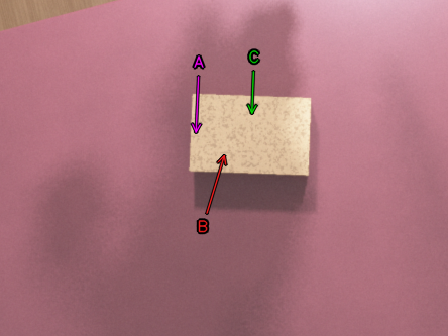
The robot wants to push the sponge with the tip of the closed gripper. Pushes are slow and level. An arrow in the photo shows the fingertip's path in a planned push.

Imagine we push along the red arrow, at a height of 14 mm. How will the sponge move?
It slides, and turns clockwise by about 20° (seen from above).

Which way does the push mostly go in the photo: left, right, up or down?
up

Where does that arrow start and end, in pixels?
From [206, 213] to [224, 155]
